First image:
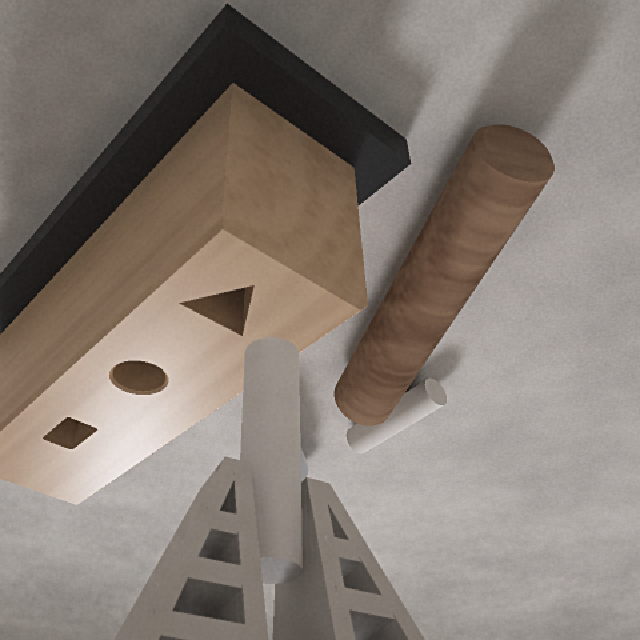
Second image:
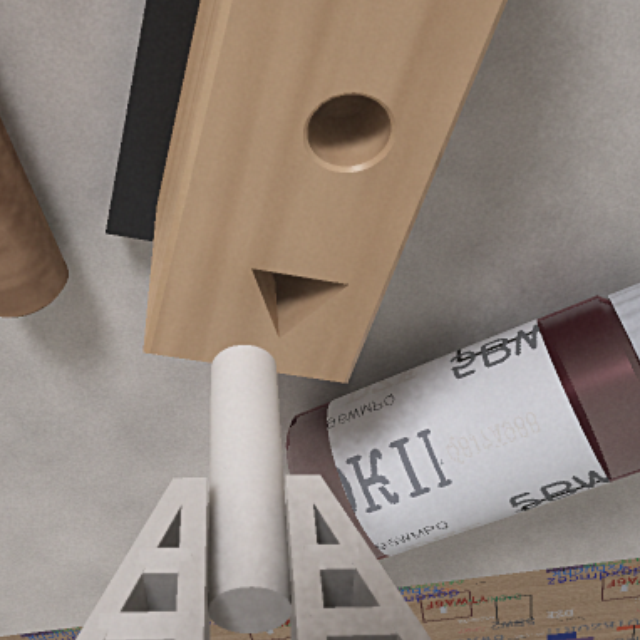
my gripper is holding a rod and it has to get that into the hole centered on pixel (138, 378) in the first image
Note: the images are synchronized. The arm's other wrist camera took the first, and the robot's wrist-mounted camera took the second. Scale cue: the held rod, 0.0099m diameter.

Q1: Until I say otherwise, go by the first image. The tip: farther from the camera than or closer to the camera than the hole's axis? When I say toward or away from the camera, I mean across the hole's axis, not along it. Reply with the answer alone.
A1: Closer
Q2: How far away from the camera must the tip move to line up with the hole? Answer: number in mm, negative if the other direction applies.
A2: 27.5
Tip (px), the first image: [271, 353]
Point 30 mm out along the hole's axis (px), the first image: [118, 508]
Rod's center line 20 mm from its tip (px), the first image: [270, 451]
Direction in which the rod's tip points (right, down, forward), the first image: [0.03, -0.73, 0.69]
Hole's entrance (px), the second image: [349, 133]
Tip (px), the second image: [243, 368]
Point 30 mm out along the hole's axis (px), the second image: [378, 271]
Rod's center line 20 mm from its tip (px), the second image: [246, 475]
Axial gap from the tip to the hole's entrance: 11.0 mm
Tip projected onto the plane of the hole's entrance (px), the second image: [242, 319]
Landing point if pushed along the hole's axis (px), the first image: [272, 308]
